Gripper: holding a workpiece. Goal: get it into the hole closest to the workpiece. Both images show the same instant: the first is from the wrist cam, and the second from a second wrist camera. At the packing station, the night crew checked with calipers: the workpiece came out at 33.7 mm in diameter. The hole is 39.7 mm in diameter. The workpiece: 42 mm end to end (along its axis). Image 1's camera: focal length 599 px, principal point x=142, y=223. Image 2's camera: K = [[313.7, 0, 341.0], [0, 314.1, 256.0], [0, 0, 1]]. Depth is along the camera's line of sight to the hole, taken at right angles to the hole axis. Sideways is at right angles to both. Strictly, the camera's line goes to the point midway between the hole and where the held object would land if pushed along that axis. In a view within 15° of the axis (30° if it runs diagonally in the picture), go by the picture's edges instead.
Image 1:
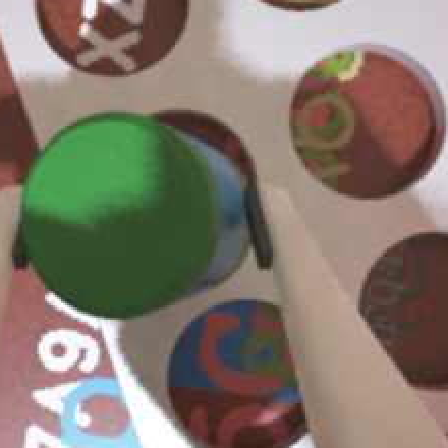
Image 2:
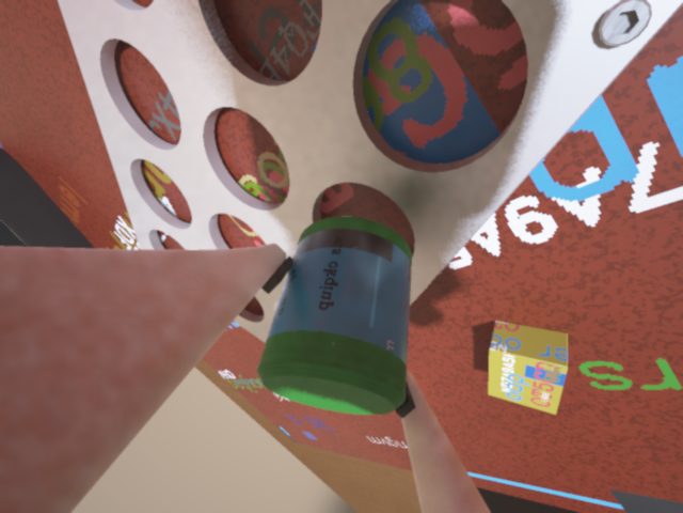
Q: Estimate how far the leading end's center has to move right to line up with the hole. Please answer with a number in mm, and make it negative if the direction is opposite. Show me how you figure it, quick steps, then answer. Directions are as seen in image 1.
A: Leading end at x=182, y=219, hole at x=178, y=187
Gap along the axis ≈ 15.7 mm
Pushed straight in, it lands at x=178, y=222
Its miss has a component of 0.5 px left
Scale that way ≈ 4.01 px/mm
Offset = 0.5 / 4.01 = 0.1 mm
Answer: 0.1
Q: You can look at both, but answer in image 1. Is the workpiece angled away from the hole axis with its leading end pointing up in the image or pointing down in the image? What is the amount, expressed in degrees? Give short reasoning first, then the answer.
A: Leading end at x=182, y=219
30 mm back along its center line: x=132, y=216
If it were straight, that would be at x=194, y=211
The difference has a component of 4.7 px down in the image
At about 5.73 px/mm, that's 4.7 / 5.73 = 0.8 mm
Its tail end leans asin(0.8 / 30) = 2° that way, so its leading end points up in the image
Answer: 2° up
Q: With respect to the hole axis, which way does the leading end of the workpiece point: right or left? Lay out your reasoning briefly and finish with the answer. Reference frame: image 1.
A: Leading end at x=182, y=219
30 mm back along its center line: x=132, y=216
If it were straight, that would be at x=194, y=211
The difference has a component of 61.4 px left
At about 5.74 px/mm, that's 61.4 / 5.74 = 10.7 mm
Its tail end leans asin(10.7 / 30) = 21° that way, so its leading end points right
Answer: Right
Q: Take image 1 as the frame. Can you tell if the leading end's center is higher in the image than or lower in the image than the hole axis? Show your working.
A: Leading end at x=182, y=219, hole at x=178, y=187
Gap along the axis ≈ 15.7 mm
Pushed straight in, it lands at x=178, y=222
Its miss has a component of 34.5 px down in the image
Scale that way ≈ 4.0 px/mm
Offset = 34.5 / 4.0 = 8.6 mm
Answer: Lower
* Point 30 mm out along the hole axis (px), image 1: x=187, y=172
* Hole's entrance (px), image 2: x=360, y=234
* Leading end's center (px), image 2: x=354, y=250
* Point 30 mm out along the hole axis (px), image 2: x=316, y=291
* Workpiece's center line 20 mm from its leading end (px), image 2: x=343, y=310
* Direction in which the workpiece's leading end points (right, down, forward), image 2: [0.17, -0.80, 0.58]
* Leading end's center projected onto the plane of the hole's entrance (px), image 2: x=375, y=222
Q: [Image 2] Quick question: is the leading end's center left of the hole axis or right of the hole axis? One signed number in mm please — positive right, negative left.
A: 1.9
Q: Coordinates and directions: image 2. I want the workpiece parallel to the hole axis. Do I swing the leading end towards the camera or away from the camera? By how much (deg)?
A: 3° away
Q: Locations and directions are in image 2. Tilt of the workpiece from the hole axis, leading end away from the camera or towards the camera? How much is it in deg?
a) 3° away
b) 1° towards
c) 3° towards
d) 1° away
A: c
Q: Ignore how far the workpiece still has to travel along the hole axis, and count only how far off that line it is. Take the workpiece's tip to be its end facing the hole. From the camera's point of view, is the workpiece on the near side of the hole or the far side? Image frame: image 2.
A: The near side.
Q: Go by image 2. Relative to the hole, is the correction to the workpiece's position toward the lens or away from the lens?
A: Away from the lens
